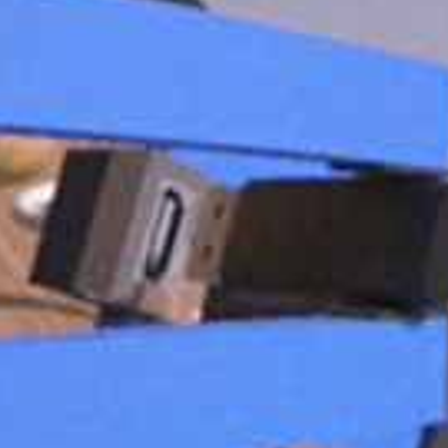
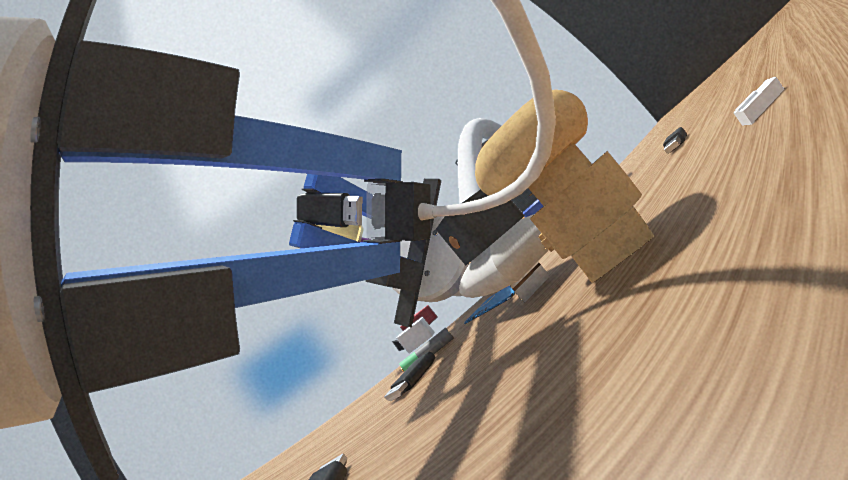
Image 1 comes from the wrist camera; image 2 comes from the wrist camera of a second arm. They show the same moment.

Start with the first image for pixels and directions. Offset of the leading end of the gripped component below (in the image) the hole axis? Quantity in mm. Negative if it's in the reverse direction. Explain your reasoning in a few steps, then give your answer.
Leading end at (205, 236), hole at (164, 235)
Gap along the axis ≈ 11.9 mm
Pushed straight in, it lands at (154, 231)
Its miss has a component of 2.6 px toward the top of the picture
Scale that way ≈ 6.47 px/mm
Offset = 2.6 / 6.47 = 0.4 mm
So: -0.4
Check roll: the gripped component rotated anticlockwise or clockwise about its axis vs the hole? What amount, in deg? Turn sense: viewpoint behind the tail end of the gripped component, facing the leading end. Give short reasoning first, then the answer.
Across its leading end, its midline runs from (192, 282) to (217, 192)
Matched to the hole, that would run from (193, 282) to (216, 191)
So it's rolled about 2° clockwise
So: Clockwise, 2°
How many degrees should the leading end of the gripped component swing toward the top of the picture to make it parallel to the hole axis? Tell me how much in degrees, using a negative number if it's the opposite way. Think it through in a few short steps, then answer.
Leading end at (205, 236)
30 mm back along its center line: (356, 240)
If it were straight, that would be at (358, 252)
The difference has a component of 10.9 px toward the top of the picture
At about 7.74 px/mm, that's 10.9 / 7.74 = 1.4 mm
Its tail end leans asin(1.4 / 30) = 3° that way, so its leading end points toward the bottom of the picture
So: 3
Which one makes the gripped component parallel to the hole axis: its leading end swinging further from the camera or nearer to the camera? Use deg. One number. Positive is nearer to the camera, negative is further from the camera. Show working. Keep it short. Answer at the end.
If it were straight, the gripped component would be seen about 42° from end-on
It's seen about 41° from end-on
Its tail end leans 42 - 41 = 1° nearer to the camera, so its leading end points further from the camera
So: 1
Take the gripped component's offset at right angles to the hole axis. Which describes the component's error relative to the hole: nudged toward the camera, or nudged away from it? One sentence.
It's nudged toward the camera.
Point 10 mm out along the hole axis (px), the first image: (206, 239)
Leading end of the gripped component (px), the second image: (359, 211)
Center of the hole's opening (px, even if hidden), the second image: (376, 211)
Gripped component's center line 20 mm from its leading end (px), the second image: (330, 209)
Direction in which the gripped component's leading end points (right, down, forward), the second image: [0.86, 0.10, -0.51]
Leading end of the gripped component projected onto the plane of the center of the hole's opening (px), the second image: (379, 211)
